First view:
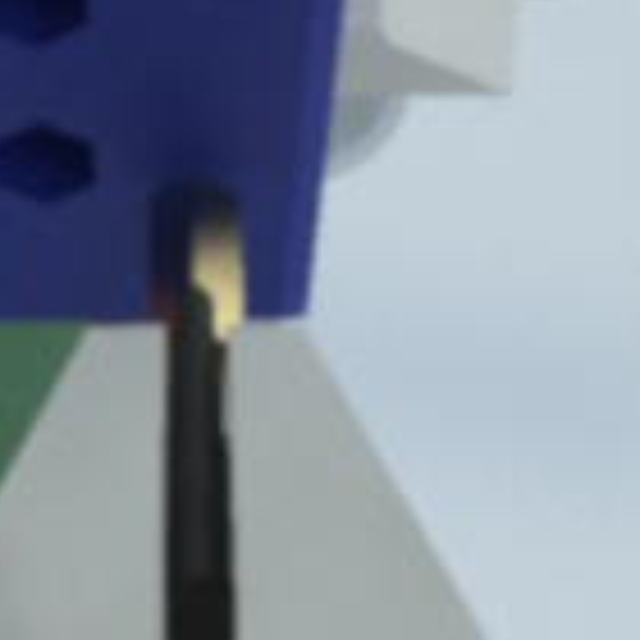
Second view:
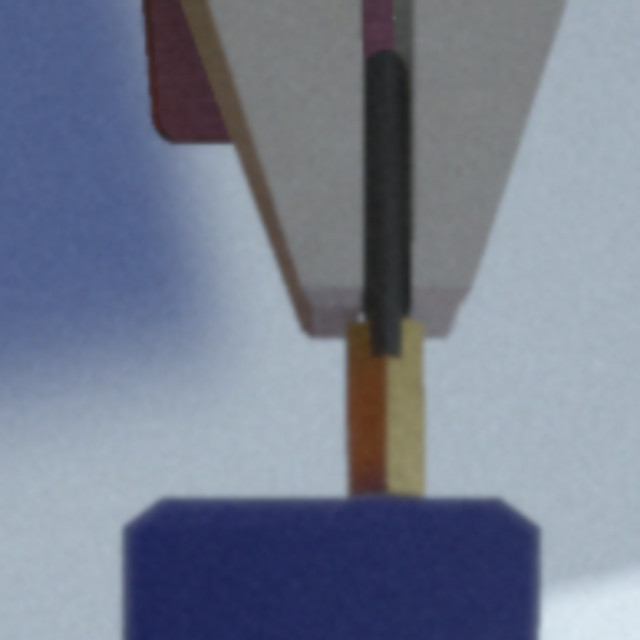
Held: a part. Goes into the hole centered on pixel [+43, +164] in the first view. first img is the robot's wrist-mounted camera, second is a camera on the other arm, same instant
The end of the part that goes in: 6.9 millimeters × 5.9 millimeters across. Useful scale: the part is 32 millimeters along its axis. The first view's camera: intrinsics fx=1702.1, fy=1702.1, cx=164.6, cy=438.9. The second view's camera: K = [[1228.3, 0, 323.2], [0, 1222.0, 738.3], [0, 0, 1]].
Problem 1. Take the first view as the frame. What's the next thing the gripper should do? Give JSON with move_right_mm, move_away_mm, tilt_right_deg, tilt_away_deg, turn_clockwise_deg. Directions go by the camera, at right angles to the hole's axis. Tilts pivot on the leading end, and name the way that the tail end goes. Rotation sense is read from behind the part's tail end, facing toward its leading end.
{"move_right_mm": -10.1, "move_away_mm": -2.0, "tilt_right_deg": 1, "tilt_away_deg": 1, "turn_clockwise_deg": 1}
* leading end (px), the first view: (193, 211)
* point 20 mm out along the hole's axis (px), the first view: (32, 407)
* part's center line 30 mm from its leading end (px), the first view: (198, 598)
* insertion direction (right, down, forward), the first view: [-0.01, -0.82, 0.58]
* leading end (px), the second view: (385, 500)
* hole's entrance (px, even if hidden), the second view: (257, 532)
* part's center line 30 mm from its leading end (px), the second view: (381, 111)
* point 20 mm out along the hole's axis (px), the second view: (256, 278)
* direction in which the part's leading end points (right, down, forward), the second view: [0.01, 1.00, 0.02]
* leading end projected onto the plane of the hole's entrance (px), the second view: (385, 528)
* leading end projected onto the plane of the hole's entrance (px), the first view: (193, 187)
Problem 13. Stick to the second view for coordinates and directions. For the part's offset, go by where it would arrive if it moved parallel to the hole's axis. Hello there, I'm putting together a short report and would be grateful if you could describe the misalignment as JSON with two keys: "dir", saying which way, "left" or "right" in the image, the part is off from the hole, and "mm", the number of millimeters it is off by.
{"dir": "right", "mm": 10.0}
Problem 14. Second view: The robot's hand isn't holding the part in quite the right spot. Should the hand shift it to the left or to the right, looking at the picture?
It should shift it to the left.
